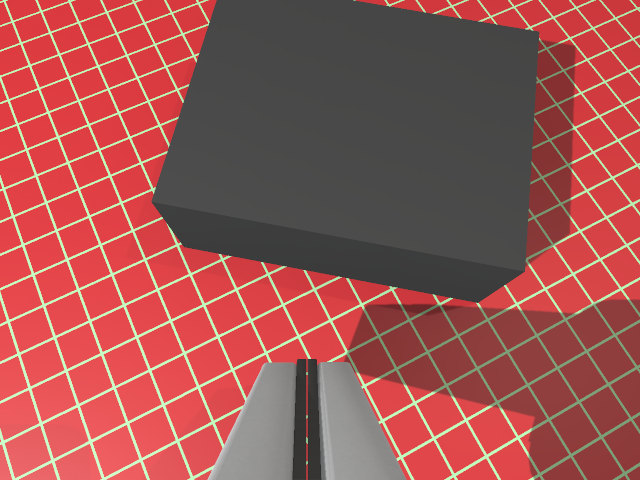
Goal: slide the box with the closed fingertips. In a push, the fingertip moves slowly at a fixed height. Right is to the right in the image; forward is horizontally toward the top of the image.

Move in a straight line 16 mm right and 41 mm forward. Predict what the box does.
It slides, and turns counterclockwise by about 10° (seen from above).

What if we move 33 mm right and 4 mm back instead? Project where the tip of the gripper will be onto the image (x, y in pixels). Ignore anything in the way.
[466, 407]

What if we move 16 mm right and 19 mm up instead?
[397, 380]
